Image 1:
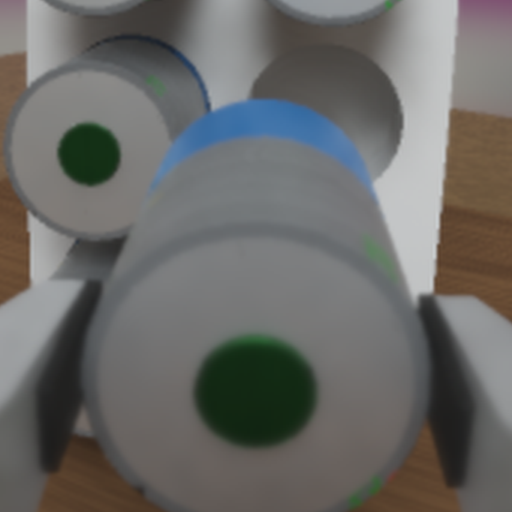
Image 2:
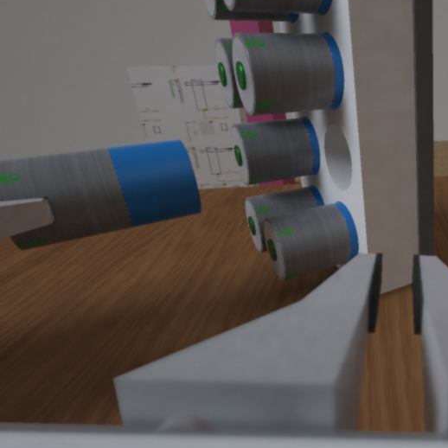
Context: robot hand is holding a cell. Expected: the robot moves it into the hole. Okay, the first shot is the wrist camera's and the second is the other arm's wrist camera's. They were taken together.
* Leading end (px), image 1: [263, 208]
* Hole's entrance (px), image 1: [323, 122]
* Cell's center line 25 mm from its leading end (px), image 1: [260, 263]
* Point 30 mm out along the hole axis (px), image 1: [320, 154]
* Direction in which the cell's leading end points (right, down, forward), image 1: [-0.02, -0.31, 0.95]
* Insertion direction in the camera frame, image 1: [0.04, -0.30, 0.95]
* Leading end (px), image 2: [190, 177]
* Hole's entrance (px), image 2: [337, 158]
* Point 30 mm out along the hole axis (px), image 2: [279, 167]
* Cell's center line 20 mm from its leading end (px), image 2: [137, 185]
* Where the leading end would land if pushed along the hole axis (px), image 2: [331, 155]
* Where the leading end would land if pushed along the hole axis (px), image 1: [286, 121]

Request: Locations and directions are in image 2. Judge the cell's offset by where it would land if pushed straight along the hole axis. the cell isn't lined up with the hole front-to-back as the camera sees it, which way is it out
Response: back, away from the camera

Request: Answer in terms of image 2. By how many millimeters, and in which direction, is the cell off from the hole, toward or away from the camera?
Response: 8 mm away from the camera

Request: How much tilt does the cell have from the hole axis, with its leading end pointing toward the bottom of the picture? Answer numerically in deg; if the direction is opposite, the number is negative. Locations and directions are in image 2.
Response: -0.9

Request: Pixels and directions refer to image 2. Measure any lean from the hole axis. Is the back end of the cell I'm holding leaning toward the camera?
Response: Yes.

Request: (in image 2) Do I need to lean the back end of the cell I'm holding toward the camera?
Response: No.

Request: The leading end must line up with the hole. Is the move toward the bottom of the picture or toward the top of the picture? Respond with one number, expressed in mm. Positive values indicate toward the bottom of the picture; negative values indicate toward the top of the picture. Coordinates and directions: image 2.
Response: 2

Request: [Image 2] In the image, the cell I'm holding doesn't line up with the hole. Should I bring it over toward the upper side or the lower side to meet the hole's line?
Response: lower

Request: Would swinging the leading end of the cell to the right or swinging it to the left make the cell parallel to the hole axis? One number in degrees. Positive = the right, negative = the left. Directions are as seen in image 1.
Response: 3.5

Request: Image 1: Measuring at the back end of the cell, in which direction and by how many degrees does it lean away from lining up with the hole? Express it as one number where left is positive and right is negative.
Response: -3.5°

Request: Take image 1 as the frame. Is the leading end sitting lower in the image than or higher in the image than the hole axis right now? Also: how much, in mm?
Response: 0 mm
